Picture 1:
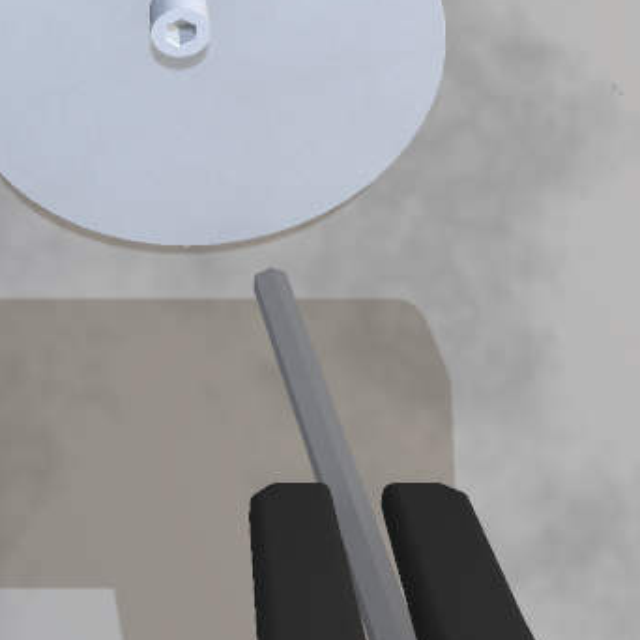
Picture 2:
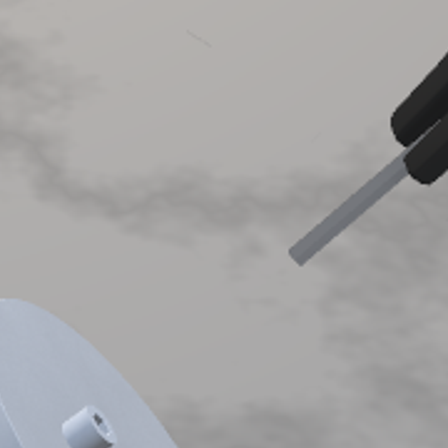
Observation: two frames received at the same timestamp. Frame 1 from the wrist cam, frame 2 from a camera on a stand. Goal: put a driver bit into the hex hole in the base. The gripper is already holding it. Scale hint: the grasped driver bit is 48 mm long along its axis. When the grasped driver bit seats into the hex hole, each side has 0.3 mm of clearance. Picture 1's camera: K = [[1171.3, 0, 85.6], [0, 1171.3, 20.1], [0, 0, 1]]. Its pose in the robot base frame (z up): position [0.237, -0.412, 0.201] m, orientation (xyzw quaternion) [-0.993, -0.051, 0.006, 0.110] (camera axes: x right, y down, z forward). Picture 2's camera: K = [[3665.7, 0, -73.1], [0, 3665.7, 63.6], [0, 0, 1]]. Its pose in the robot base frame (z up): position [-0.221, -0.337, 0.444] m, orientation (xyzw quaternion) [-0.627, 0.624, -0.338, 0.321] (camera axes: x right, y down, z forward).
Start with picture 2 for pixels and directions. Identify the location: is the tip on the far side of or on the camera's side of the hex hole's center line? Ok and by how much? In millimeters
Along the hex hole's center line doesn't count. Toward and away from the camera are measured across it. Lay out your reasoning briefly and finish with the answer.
Picture 2: tip at (294, 258), hex hole at (101, 424)
Picture 1: tip at (268, 278), hex hole at (180, 33)
Let g be the gap along the axis, d the offset away from picture 2's camera, and s the offset downward in picture 2
s ≈ -3.6 mm
In picture 2 it looks 41.3 mm out along the axis: 0.95 g + 0.32 d = 41.3
In picture 1 it looks 6.0 mm across the axis (right is positive): 0.71 d - 0.71 s = 6.0
Solving: g = 41.8 mm, d = 4.9 mm
Answer: far side, 4.9 mm
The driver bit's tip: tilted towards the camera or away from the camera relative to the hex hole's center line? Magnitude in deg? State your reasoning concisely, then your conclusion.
If it were straight, the driver bit would be seen about 75° from end-on
It's seen about 82° from end-on
Its back end leans 82 - 75 = 7° away from the camera, so its tip points towards the camera
Answer: towards, 7 degrees
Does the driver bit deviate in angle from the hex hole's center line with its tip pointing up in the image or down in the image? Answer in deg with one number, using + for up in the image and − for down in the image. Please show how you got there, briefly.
Tip at (294, 258)
20 mm back along its center line: (386, 179)
If it were straight, that would be at (391, 188)
The difference has a component of 10.1 px up in the image
At about 6.2 px/mm, that's 10.1 / 6.2 = 1.6 mm
Its back end leans asin(1.6 / 20) = 5° that way, so its tip points down in the image
Answer: -5
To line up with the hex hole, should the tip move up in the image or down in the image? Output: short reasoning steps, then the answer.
Tip at (294, 258), hex hole at (101, 424)
Gap along the axis ≈ 42.0 mm
Pushed straight in, it lands at (96, 401)
Its miss has a component of 21.8 px up in the image
Scale that way ≈ 6.05 px/mm
Offset = 21.8 / 6.05 = 3.6 mm
Answer: down
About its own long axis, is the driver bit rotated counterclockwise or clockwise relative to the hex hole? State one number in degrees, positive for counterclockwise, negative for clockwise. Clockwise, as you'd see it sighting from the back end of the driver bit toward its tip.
0
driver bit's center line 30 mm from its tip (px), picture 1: (365, 559)
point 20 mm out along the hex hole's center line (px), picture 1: (192, 134)
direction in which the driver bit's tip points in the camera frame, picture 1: [-0.13, -0.57, 0.81]
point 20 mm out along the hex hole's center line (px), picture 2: (195, 356)
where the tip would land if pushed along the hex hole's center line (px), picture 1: (227, 33)
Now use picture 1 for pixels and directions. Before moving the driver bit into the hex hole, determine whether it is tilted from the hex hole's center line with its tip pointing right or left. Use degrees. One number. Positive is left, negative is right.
8
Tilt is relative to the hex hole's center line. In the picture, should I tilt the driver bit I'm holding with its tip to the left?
No
